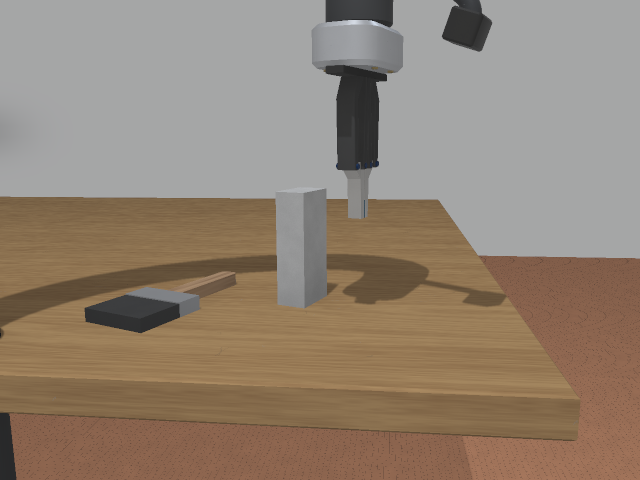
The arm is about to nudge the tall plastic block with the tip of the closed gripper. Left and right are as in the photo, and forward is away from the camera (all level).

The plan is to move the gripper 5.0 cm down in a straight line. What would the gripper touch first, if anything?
Nothing
